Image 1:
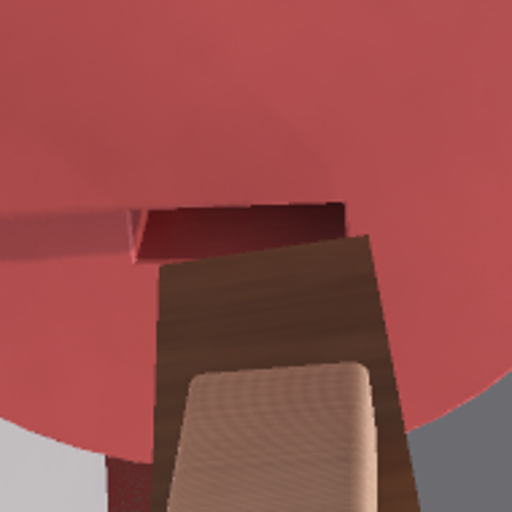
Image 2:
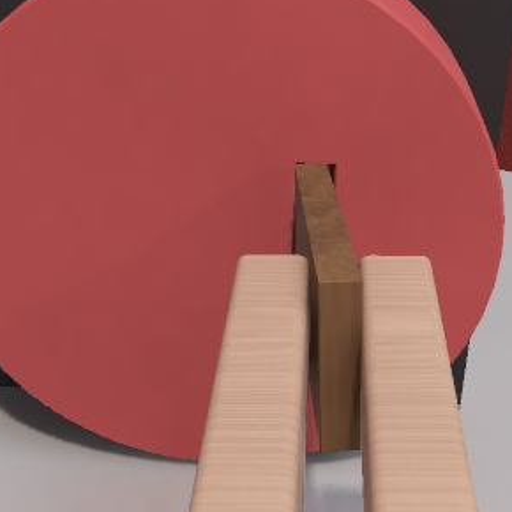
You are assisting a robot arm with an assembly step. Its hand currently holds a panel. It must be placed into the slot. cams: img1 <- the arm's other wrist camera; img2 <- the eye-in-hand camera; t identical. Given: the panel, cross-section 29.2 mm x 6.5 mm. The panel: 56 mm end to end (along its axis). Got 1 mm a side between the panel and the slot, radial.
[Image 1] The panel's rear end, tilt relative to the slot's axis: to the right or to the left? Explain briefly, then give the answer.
Leading end at [266, 267]
10 mm back along its center line: [270, 315]
If it were straight, that would be at [261, 310]
The difference has a component of 9.4 px to the right
At about 7.56 px/mm, that's 9.4 / 7.56 = 1.2 mm
Its rear end leans asin(1.2 / 10) = 7° that way, so its leading end points to the left
Answer: Right

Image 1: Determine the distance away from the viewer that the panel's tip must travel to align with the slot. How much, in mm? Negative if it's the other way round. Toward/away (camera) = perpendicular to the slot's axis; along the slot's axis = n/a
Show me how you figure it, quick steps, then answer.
Image 1: leading end at [266, 267], slot at [238, 233]
Image 2: leading end at [311, 229], slot at [311, 228]
Let g be the gap along the axis, d the offset away from image 1's camera, and s the offset to the right in image 1
s ≈ 4.6 mm
In image 1 it looks 4.0 mm out along the axis: 0.53 g + 0.85 d - 0.02 s = 4.0
In image 2 it looks -0.1 mm across the axis (right is positive): 0.98 d + 0.2 s = -0.1
Solving: g = 9.4 mm, d = -1.0 mm
Answer: 1.0

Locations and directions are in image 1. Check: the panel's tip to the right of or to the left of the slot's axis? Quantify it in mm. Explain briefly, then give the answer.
Leading end at [266, 267], slot at [238, 233]
Gap along the axis ≈ 9.3 mm
Pushed straight in, it lands at [270, 231]
Its miss has a component of 32.0 px to the right
Scale that way ≈ 6.88 px/mm
Offset = 32.0 / 6.88 = 4.7 mm
Answer: Right, 4.7 mm

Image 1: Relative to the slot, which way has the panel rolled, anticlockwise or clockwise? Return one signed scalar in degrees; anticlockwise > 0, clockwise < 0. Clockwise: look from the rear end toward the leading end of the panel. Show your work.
Across its leading end, its midline runs from [162, 283] to [370, 252]
Matched to the slot, that would run from [161, 278] to [371, 257]
So it's rolled about 3° anticlockwise
Answer: 3

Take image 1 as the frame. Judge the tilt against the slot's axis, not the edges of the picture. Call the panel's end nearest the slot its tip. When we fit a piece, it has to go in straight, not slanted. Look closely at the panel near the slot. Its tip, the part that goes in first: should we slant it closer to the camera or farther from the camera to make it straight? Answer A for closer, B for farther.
B
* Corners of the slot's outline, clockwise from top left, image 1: [129, 211], [344, 203], [347, 255], [135, 262]
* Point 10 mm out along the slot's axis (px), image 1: [232, 272]
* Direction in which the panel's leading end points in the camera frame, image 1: [-0.08, -0.42, 0.90]
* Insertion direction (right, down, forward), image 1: [0.03, -0.34, 0.94]
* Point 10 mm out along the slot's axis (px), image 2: [310, 251]
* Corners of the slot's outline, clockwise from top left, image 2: [295, 163], [335, 165], [326, 290], [289, 288]
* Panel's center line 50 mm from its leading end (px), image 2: [336, 348]
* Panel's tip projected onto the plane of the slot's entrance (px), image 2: [312, 209]

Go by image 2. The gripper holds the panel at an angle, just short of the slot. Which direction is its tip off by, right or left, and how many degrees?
Left, 6 degrees

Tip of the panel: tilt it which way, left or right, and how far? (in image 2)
6° to the right
